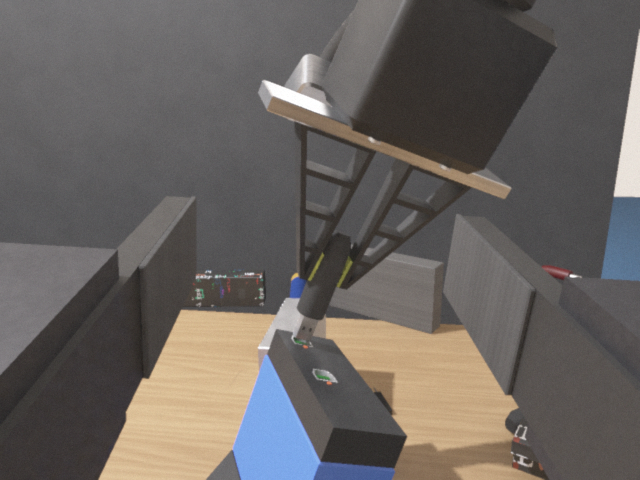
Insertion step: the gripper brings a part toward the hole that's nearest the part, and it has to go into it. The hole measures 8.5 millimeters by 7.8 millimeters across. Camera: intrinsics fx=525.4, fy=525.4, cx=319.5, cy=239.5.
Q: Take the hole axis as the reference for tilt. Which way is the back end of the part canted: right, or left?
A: It's canted right.
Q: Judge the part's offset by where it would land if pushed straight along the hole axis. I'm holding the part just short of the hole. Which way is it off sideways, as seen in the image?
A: Left.
